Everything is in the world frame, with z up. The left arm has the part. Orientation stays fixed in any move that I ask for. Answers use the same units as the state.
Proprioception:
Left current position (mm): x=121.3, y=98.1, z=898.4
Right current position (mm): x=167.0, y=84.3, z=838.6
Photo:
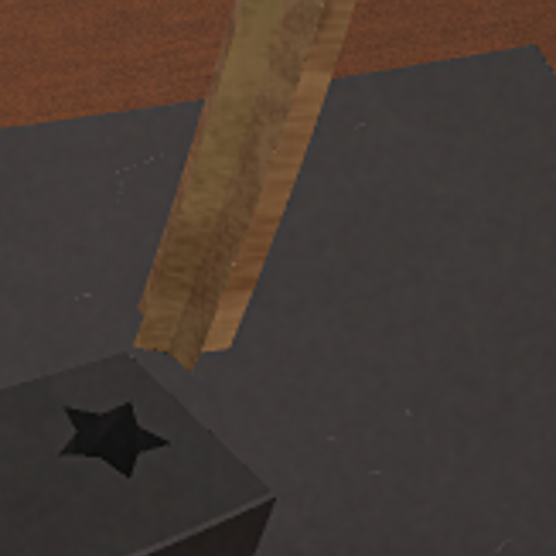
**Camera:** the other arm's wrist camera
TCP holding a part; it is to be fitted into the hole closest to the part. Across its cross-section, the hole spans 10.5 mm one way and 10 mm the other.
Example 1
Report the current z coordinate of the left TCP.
898.4 mm
